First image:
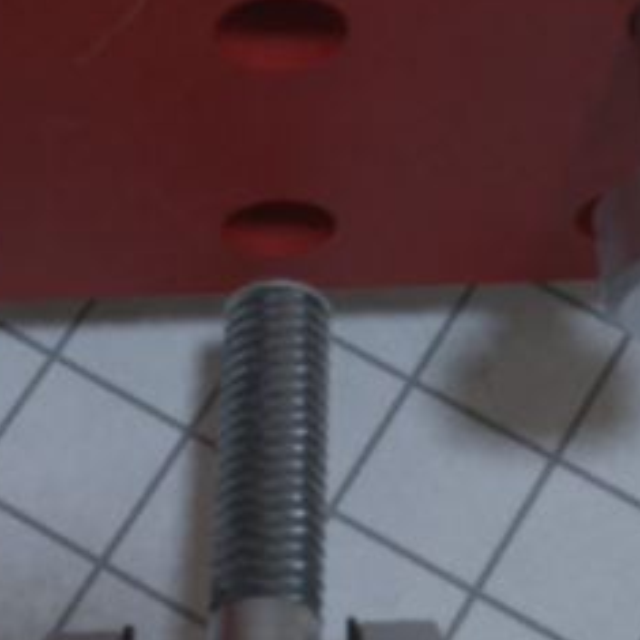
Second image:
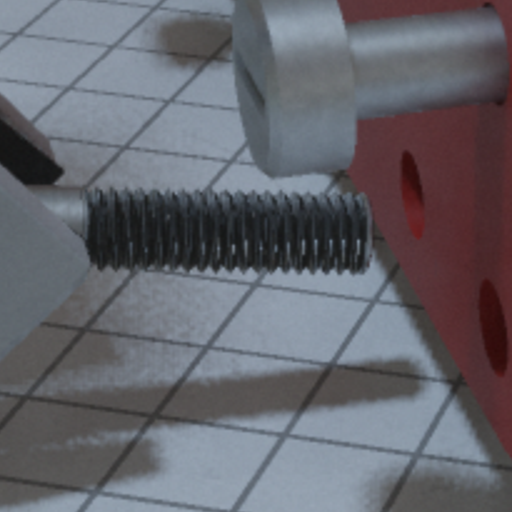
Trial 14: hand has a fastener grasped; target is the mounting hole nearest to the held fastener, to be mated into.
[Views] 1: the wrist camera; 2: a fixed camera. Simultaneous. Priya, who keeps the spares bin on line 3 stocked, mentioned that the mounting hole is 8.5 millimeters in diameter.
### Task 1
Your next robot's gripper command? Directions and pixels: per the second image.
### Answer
Tilt the fastener's tail end 9° toward the bottom of the picture, pivoting on its tip. Shift the fastener 0.003 m toward the top of the picture and 0.002 m to the near side. Then push it straight in.
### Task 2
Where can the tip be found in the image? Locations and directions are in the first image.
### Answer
(278, 306)
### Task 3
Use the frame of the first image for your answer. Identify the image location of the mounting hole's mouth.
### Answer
(278, 228)
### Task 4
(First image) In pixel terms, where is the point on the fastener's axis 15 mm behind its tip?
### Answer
(271, 484)
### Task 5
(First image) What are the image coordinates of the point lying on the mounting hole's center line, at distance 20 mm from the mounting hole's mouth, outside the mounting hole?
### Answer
(290, 485)
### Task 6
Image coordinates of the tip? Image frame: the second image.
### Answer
(365, 234)
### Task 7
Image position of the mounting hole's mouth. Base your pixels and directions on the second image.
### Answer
(412, 194)
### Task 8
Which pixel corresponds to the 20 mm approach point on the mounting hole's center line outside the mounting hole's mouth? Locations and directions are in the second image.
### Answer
(199, 225)
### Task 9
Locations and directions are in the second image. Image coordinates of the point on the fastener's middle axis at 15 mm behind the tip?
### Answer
(204, 231)
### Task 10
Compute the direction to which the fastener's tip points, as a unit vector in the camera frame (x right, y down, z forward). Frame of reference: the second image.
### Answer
[0.93, 0.04, 0.37]
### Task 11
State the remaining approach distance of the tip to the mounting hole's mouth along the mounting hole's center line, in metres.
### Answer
0.005 m
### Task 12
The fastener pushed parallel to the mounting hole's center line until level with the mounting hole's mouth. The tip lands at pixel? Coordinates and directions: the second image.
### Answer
(412, 227)
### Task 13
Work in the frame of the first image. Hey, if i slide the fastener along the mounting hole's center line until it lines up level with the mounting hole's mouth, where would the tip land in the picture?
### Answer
(275, 251)
